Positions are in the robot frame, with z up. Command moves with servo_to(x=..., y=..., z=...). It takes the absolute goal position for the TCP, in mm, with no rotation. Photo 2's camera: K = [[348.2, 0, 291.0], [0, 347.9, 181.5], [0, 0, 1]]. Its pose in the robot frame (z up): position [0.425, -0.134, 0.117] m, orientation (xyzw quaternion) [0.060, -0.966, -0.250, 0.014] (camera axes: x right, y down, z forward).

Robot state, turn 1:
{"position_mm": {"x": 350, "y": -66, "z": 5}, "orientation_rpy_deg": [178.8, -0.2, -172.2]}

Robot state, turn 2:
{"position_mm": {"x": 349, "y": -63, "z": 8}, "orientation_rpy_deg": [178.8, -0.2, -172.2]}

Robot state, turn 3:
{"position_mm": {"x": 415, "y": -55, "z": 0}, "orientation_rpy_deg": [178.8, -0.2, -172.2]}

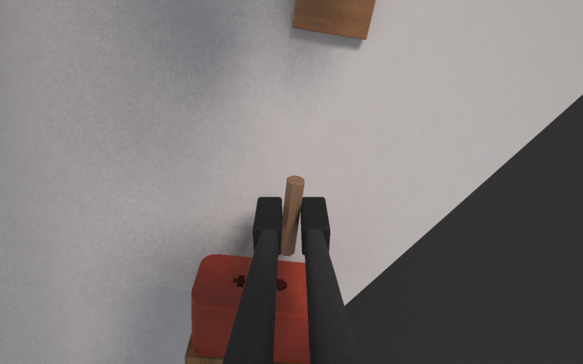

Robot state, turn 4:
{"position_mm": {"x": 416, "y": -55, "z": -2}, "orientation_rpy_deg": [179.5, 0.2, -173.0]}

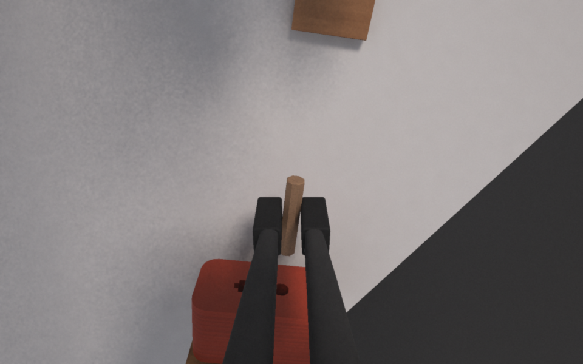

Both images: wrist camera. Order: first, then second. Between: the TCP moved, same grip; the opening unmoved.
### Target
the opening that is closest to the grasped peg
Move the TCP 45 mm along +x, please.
servo_to(x=461, y=-55, z=-2)
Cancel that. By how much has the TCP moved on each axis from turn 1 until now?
{"x": 66, "y": 11, "z": -7}
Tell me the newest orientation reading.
[179.5, 0.2, -173.0]
